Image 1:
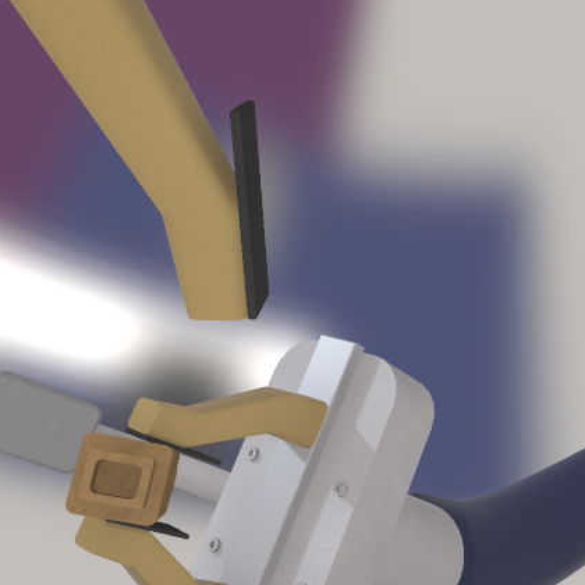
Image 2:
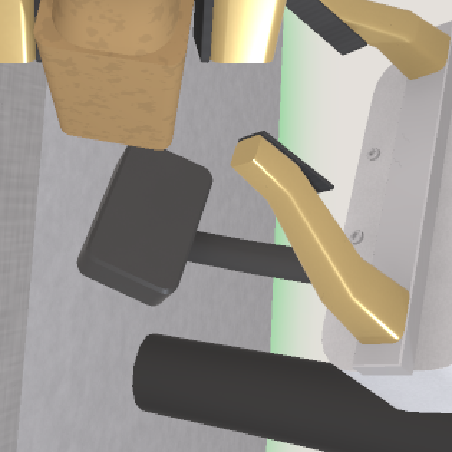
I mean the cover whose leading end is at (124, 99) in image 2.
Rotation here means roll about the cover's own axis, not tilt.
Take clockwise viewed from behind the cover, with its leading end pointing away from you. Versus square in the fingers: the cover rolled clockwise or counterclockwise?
Clockwise

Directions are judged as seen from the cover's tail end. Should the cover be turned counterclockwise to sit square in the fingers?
Yes
